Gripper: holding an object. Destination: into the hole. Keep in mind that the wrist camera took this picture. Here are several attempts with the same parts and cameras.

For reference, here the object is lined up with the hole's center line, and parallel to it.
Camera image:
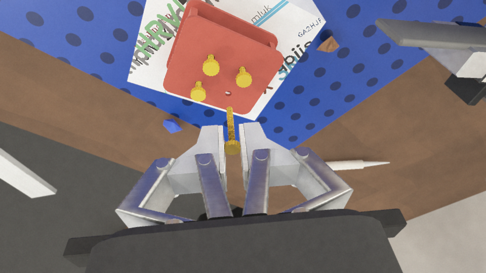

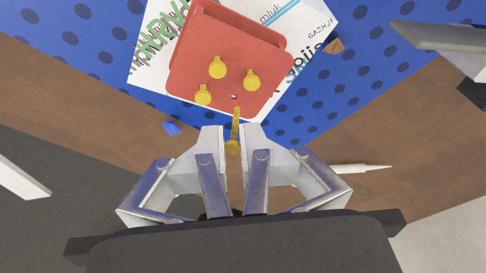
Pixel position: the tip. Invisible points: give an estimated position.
(237, 108)
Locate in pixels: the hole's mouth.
(234, 97)
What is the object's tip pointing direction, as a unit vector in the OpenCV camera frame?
[0.06, -0.74, 0.67]

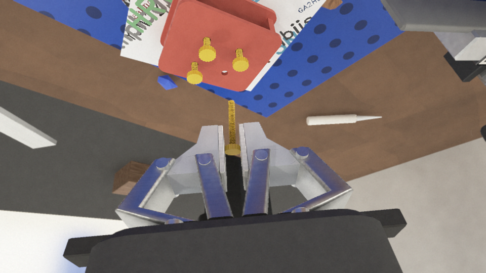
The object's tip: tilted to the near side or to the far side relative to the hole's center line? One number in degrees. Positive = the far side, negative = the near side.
-3
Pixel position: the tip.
(231, 101)
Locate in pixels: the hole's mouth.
(224, 73)
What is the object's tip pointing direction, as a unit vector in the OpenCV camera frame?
[-0.04, -0.90, 0.44]

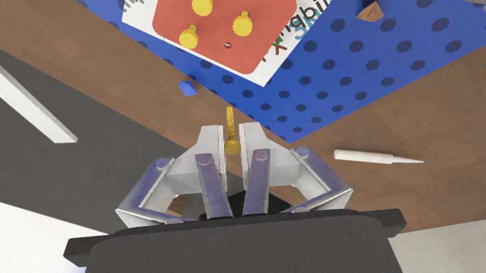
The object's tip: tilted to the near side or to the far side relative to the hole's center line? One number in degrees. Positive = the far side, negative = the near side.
6
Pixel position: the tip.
(229, 108)
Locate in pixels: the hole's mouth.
(227, 45)
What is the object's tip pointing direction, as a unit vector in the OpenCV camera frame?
[-0.09, -0.74, 0.67]

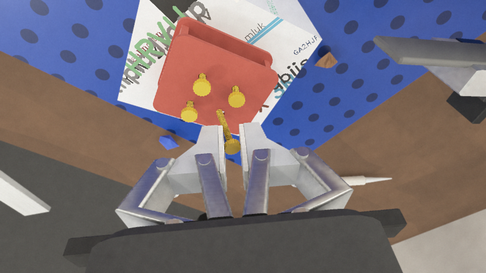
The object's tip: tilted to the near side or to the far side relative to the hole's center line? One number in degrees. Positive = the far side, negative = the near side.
1
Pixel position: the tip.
(219, 111)
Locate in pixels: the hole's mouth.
(221, 113)
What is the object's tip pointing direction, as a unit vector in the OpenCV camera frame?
[-0.29, -0.67, 0.68]

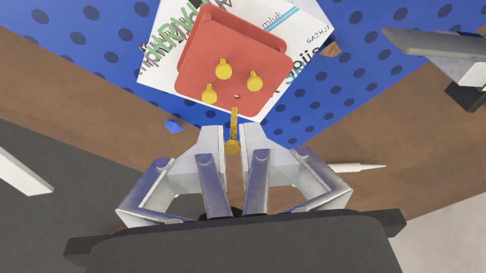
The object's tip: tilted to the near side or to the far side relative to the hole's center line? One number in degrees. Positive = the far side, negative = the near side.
1
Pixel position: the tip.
(234, 108)
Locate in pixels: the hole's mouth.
(237, 96)
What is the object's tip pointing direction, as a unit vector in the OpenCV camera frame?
[0.01, -0.73, 0.68]

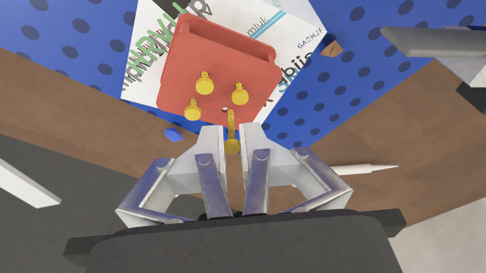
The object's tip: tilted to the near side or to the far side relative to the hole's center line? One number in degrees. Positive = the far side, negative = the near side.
6
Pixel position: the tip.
(230, 111)
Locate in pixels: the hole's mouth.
(225, 110)
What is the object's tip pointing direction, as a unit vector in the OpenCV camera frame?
[-0.06, -0.67, 0.74]

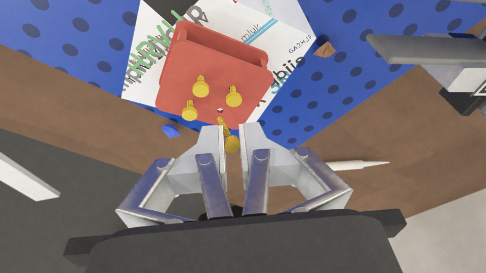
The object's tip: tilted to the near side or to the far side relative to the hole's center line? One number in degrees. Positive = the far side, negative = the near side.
19
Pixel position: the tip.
(219, 118)
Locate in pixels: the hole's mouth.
(220, 110)
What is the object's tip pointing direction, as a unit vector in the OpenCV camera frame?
[-0.28, -0.49, 0.83]
